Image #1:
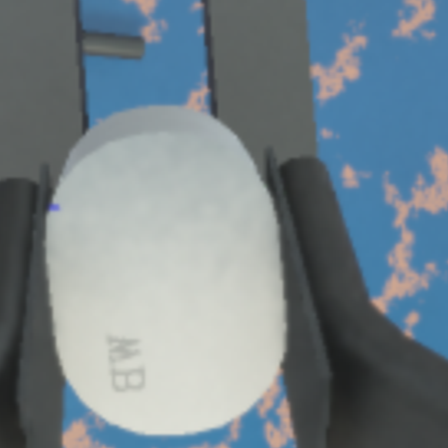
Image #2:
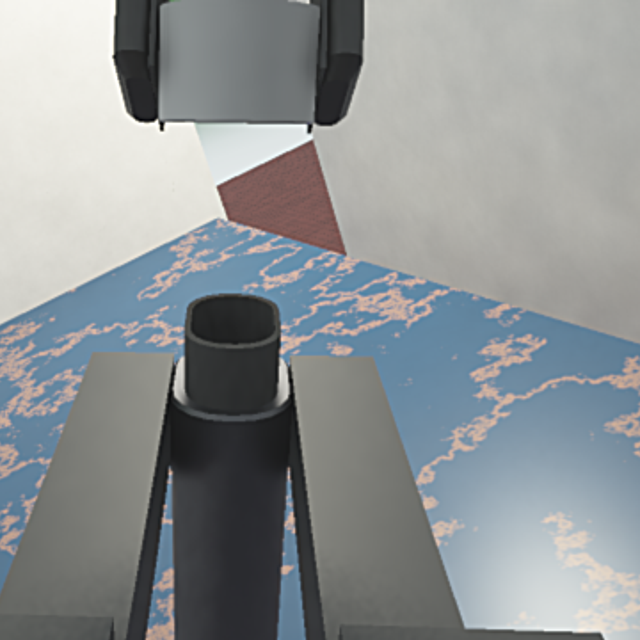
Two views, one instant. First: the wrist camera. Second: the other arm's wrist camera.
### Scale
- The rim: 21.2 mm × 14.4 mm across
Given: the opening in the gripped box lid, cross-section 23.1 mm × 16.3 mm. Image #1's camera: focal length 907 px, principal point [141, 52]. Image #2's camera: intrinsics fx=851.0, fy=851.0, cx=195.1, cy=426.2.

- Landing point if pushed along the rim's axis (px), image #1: [158, 207]
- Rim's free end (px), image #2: [232, 318]
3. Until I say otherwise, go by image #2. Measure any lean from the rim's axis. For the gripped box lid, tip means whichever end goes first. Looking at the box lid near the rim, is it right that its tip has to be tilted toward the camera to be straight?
No
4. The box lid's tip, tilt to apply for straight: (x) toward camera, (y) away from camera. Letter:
y
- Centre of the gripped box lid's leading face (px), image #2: [235, 123]
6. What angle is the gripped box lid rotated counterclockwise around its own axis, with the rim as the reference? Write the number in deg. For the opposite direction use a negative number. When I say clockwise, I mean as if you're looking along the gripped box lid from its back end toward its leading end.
+2
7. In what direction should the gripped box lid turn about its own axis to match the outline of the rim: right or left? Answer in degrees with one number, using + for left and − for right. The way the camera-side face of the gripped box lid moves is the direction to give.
+2
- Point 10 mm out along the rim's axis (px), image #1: [160, 252]
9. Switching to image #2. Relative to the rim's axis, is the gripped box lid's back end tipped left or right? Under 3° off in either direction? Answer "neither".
neither
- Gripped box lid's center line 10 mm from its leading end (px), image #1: [165, 273]
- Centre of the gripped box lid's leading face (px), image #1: [162, 237]
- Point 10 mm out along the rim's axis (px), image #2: [234, 255]
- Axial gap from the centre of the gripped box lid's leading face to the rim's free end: 29.3 mm
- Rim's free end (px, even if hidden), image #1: [159, 241]
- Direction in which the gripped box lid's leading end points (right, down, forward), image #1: [0.00, -0.12, 0.99]
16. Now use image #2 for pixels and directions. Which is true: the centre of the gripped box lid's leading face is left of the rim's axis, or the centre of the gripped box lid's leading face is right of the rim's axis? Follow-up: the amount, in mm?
Left, 0.2 mm
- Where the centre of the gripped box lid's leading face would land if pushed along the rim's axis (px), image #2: [231, 330]
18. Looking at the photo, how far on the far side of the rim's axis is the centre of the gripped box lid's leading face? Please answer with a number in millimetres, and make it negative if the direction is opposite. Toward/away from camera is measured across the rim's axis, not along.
-4.4
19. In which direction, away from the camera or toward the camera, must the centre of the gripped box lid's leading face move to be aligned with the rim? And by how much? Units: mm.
Away, 4.4 mm
